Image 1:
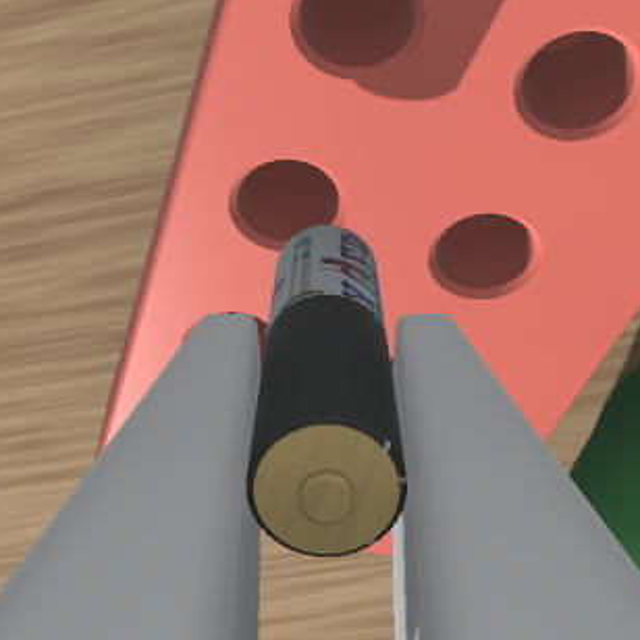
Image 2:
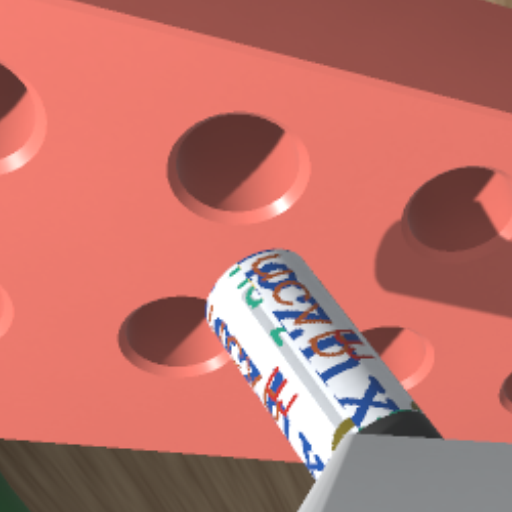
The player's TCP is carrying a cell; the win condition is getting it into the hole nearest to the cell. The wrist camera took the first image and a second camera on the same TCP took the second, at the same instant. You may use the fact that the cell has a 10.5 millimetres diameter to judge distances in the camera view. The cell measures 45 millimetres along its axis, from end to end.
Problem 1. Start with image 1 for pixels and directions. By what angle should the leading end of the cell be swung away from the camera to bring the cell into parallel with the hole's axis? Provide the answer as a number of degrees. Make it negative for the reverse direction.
-22
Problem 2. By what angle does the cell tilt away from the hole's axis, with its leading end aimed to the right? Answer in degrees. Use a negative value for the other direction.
1
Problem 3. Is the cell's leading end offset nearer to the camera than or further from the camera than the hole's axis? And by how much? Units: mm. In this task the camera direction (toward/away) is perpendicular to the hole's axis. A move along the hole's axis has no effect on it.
0 mm
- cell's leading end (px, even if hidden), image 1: [326, 272]
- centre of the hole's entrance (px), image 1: [287, 206]
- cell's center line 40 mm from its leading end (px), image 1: [326, 461]
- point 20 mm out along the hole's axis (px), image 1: [281, 330]
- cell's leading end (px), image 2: [256, 291]
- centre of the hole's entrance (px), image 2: [239, 171]
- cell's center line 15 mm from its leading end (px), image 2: [339, 405]
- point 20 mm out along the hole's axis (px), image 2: [261, 328]
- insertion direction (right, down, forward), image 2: [-0.20, -0.80, 0.57]
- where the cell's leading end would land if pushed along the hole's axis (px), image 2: [244, 206]
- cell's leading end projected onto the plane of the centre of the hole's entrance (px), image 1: [327, 204]
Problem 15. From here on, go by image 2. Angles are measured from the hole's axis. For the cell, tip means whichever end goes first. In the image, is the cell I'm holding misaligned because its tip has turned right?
No
